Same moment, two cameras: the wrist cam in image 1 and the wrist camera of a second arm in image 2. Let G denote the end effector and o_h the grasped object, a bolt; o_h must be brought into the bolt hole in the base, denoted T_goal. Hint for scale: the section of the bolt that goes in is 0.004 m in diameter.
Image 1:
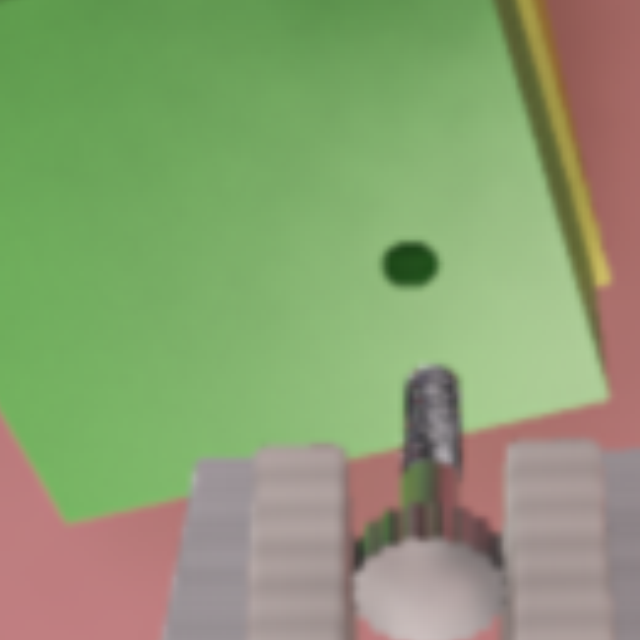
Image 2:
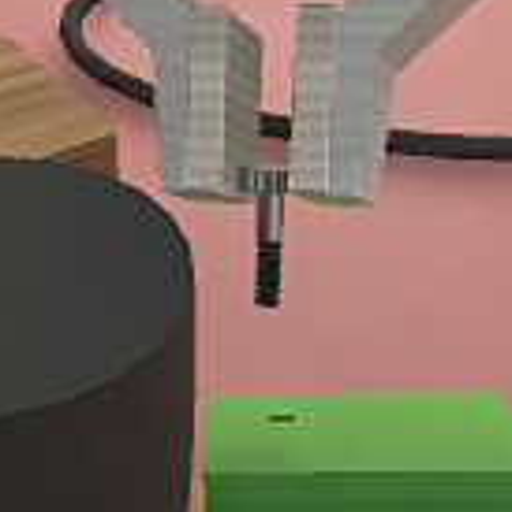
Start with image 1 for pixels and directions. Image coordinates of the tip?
(433, 384)
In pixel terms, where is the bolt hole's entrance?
(410, 265)
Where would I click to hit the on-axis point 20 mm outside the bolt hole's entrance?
(411, 441)
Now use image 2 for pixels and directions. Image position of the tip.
(267, 305)
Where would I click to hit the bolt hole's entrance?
(281, 418)
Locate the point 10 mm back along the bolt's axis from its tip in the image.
(269, 237)
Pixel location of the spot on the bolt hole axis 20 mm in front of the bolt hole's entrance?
(282, 286)
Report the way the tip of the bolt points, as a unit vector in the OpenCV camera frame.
[-0.02, 0.96, 0.26]
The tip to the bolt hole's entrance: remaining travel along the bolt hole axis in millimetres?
17.6 mm
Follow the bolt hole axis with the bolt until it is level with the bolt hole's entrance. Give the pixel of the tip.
(266, 422)
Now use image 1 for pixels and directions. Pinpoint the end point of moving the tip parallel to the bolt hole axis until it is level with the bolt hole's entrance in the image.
(430, 231)
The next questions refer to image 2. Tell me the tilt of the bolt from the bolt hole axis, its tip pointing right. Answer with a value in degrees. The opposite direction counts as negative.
-1
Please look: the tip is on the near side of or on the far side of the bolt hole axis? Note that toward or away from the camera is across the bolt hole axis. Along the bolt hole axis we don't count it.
near side
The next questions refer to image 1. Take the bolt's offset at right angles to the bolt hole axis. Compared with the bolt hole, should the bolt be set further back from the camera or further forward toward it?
Further back
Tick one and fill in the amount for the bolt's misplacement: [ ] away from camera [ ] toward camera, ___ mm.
Toward camera, 3.0 mm
